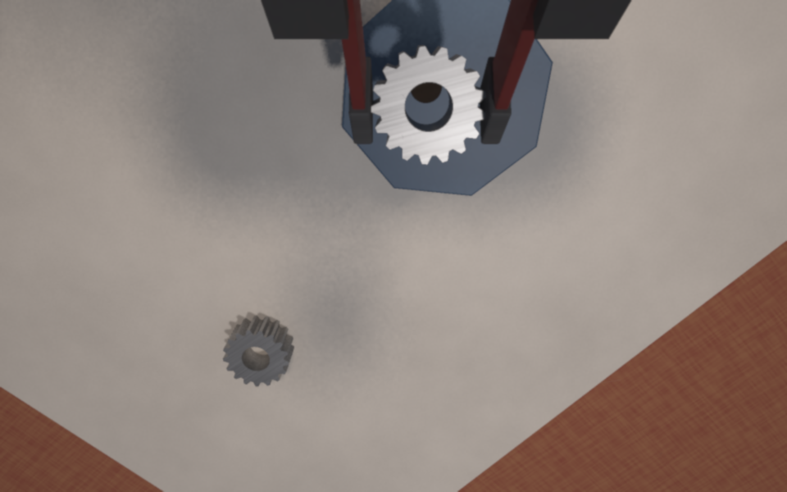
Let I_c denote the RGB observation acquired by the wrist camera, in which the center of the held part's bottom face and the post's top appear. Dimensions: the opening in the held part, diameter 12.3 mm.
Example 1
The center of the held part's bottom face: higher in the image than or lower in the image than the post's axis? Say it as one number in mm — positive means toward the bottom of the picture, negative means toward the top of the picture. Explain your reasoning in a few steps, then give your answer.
Leading end at (426, 101), post at (425, 86)
Gap along the axis ≈ 24.6 mm
Pushed straight on, it lands at (424, 89)
Its miss has a component of 3.1 px toward the bottom of the picture
Scale that way ≈ 3.32 px/mm
Offset = 3.1 / 3.32 = 0.9 mm
Answer: 0.9
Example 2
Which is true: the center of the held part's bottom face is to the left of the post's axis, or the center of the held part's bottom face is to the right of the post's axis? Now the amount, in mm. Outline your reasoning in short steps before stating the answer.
Leading end at (426, 101), post at (425, 86)
Gap along the axis ≈ 24.6 mm
Pushed straight on, it lands at (424, 89)
Its miss has a component of 1.8 px left
Scale that way ≈ 3.22 px/mm
Offset = 1.8 / 3.22 = 0.6 mm
Answer: Left, 0.6 mm
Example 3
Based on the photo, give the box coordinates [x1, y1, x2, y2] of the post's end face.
[409, 70, 442, 103]
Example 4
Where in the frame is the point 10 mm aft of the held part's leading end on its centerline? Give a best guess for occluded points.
(428, 105)
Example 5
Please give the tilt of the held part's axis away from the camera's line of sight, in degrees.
7 degrees
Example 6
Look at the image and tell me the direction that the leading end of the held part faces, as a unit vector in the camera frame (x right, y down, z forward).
[0.00, -0.36, 0.93]
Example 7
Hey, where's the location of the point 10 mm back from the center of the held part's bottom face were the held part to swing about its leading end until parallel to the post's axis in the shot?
(427, 106)
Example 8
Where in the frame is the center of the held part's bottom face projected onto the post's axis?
(428, 97)
